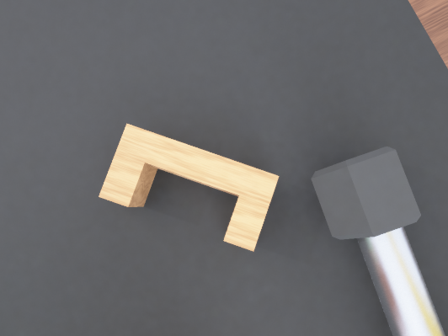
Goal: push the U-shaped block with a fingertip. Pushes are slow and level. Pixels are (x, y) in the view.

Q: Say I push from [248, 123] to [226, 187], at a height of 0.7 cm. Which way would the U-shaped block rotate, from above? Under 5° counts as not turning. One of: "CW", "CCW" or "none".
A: CW
